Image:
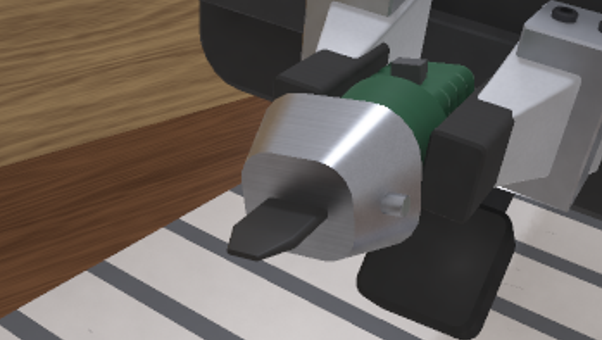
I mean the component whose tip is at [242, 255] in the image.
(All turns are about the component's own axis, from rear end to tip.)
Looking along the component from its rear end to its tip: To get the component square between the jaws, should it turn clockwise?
no
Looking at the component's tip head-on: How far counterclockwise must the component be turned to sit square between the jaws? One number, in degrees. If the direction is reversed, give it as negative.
-11
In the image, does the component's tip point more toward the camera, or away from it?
toward
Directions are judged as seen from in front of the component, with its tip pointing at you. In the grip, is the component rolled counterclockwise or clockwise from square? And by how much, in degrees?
counterclockwise, 11°
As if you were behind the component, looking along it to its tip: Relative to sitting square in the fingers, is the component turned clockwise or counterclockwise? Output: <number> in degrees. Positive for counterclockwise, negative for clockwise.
-11
